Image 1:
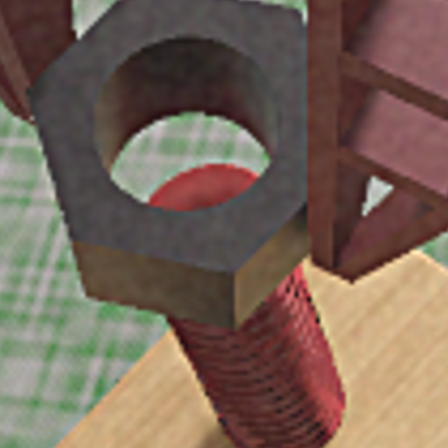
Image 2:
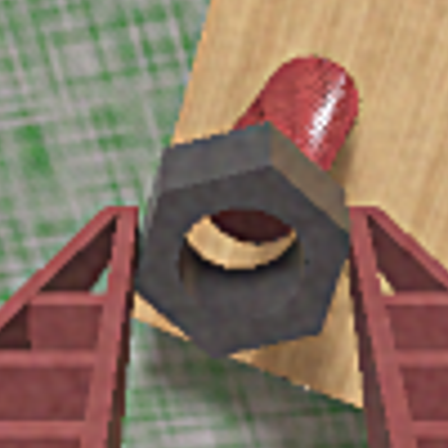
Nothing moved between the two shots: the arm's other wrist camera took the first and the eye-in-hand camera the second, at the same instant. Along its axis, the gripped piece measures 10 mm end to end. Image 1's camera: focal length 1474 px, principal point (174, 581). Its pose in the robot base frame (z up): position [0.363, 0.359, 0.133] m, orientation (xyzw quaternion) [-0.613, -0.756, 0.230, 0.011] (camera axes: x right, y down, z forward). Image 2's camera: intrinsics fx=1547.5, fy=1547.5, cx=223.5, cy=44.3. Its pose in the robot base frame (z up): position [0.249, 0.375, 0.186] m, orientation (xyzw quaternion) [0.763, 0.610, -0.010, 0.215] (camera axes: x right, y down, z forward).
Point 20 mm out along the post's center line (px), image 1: (126, 42)
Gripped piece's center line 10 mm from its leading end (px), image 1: (186, 124)
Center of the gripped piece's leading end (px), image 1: (192, 193)
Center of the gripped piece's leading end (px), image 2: (240, 214)
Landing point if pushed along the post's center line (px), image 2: (251, 197)
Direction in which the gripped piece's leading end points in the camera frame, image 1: [0.05, 0.20, 0.98]
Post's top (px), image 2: (250, 197)
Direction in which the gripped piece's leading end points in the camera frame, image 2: [0.00, -0.37, 0.93]
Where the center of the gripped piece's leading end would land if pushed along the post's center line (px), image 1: (206, 226)
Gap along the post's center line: 0.42 cm
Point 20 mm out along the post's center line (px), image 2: (194, 283)
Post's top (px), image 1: (205, 225)

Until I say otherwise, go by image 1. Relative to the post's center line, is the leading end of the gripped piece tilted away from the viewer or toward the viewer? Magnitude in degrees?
14.2 degrees away

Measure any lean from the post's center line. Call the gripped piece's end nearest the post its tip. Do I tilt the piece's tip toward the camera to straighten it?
Yes.

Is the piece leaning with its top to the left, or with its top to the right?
Top to the right

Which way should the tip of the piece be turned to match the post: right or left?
Right
